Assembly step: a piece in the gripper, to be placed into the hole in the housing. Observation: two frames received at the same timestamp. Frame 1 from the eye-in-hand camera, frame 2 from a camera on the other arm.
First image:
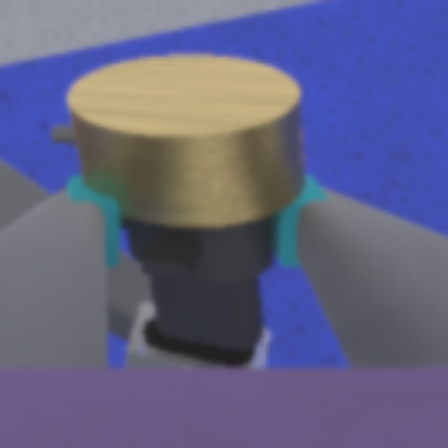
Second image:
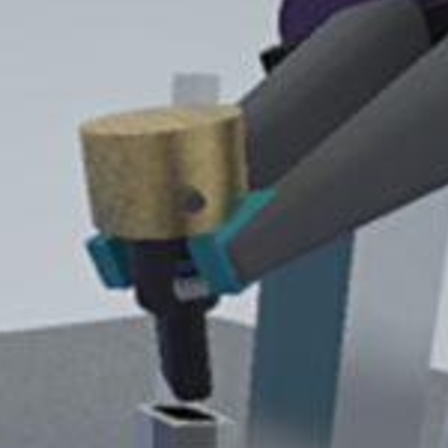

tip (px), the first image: [209, 330]
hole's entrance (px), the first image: [198, 340]
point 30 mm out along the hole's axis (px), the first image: [211, 219]
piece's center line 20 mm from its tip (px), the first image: [197, 230]
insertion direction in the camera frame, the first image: [0.01, 0.75, 0.66]
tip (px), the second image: [186, 383]
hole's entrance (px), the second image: [183, 412]
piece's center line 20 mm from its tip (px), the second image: [174, 271]
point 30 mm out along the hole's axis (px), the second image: [185, 234]
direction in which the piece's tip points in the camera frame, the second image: [0.13, 0.90, 0.41]
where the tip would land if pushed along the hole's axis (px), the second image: [185, 410]
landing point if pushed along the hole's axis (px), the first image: [207, 348]

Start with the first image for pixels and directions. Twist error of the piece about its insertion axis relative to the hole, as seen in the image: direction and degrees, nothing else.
clockwise 8.0°

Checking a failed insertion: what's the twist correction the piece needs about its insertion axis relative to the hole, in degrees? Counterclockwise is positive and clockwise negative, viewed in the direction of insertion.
8.0°

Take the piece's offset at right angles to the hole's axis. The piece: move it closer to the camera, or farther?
Farther

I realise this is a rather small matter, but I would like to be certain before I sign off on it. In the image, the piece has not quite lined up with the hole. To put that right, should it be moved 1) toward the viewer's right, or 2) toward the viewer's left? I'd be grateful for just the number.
2

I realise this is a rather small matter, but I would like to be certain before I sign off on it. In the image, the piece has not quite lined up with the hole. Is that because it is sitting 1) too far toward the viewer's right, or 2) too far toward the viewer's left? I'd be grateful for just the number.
1

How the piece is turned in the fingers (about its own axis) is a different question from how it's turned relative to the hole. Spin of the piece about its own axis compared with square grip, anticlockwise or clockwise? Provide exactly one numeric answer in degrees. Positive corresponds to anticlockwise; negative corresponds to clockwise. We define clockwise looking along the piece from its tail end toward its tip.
-25.3

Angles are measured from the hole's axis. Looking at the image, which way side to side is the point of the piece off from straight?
Right

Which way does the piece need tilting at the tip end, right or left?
Left

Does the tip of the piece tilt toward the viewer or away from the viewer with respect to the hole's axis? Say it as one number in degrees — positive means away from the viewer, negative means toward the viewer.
-12.4

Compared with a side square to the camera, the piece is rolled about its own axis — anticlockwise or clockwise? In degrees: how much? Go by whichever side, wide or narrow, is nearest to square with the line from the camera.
24.2 degrees clockwise
